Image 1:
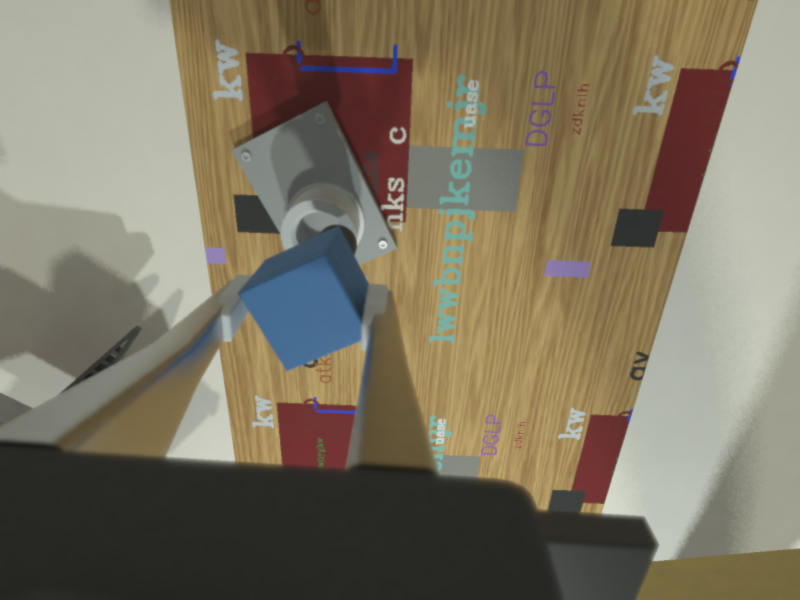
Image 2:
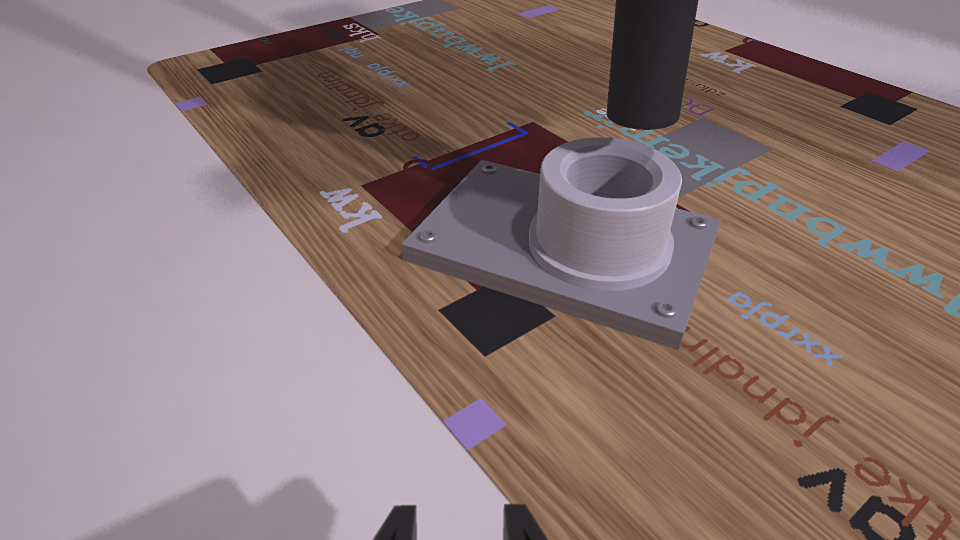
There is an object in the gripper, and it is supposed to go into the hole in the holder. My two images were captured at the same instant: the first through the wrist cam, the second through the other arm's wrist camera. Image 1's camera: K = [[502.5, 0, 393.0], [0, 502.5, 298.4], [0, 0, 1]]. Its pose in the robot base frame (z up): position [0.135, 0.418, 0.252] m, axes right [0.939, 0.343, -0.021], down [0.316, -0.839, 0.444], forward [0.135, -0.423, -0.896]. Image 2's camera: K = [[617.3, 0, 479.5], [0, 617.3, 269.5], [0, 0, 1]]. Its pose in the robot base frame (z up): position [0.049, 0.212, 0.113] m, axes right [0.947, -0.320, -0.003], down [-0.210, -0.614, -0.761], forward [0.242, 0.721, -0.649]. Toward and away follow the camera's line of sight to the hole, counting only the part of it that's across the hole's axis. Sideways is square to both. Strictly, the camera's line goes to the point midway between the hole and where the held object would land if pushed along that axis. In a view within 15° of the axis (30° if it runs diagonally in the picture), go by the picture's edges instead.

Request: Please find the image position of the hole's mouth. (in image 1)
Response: [318, 236]
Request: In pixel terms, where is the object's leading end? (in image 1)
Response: [337, 244]
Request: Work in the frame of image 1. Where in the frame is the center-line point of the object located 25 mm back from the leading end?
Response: [329, 261]
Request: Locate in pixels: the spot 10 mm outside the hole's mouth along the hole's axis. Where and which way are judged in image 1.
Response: [314, 243]
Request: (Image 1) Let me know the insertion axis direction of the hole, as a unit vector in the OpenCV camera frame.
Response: [0.02, -0.44, 0.90]
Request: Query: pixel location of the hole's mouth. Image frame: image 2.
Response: [610, 170]
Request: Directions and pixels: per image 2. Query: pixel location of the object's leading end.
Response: [642, 114]
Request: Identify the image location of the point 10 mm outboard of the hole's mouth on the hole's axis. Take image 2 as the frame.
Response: [616, 134]
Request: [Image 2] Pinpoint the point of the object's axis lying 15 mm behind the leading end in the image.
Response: [649, 54]
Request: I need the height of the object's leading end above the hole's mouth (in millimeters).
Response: 12.0 mm
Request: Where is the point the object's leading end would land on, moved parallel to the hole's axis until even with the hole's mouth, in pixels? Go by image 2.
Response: [634, 156]
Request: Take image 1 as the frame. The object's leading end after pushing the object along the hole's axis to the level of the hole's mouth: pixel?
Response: [340, 235]
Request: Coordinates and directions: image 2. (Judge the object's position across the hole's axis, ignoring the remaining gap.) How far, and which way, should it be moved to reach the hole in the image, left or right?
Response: 5.5 mm left
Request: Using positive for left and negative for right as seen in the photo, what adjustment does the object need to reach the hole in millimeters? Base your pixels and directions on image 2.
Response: +5.5 mm
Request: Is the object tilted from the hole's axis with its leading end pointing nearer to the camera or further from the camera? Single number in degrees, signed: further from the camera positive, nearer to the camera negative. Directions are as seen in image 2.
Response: -2
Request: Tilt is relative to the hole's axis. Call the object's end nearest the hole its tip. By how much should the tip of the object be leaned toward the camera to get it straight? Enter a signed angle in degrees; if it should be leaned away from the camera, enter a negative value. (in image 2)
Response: -2°
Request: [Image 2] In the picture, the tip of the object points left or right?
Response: right
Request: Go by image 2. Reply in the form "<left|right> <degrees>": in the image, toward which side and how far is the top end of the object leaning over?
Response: left 3
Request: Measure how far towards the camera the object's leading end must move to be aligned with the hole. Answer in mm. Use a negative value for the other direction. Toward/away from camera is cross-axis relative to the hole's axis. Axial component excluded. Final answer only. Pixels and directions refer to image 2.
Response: 8.7
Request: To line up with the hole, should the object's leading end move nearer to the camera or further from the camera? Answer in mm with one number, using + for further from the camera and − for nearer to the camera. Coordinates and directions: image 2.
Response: -8.7
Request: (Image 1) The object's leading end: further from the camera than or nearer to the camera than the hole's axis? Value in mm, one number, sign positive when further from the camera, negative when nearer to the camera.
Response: -4.9
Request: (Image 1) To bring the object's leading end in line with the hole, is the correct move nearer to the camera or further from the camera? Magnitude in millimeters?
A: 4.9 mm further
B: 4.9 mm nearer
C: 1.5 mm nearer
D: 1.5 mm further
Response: A
